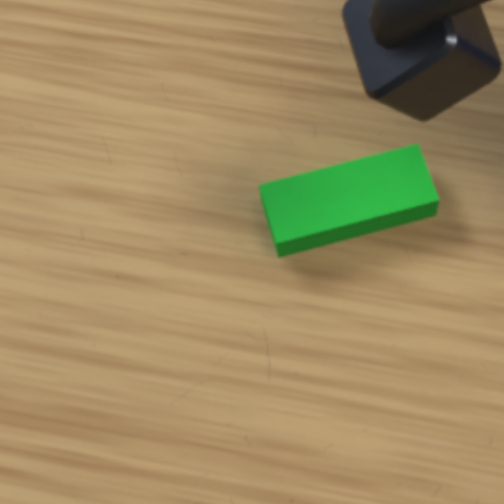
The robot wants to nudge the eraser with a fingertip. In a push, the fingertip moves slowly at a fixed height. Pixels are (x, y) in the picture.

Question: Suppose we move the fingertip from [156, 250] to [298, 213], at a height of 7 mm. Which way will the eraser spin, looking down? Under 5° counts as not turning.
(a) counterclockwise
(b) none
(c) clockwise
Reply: b
